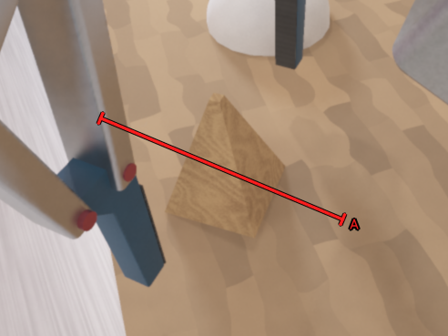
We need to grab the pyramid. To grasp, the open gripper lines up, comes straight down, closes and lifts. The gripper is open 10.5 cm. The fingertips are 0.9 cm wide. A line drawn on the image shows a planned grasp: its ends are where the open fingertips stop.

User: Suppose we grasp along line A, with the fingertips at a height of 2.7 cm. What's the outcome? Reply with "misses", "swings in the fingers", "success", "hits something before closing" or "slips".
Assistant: success
